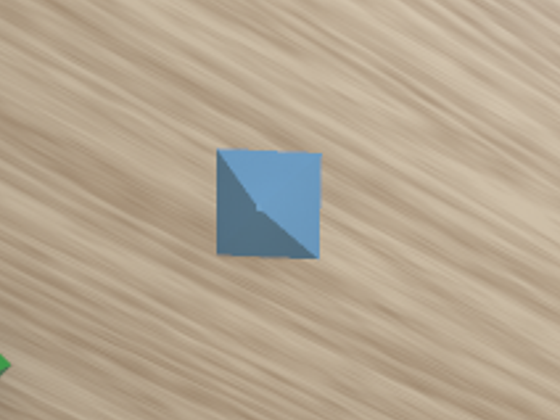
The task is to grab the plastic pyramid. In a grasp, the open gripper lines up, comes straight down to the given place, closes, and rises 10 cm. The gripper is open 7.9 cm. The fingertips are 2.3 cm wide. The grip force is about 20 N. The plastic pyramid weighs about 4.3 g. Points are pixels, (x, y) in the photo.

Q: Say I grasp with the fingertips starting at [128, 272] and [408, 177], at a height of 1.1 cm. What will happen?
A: It slips out of the fingers as they lift.
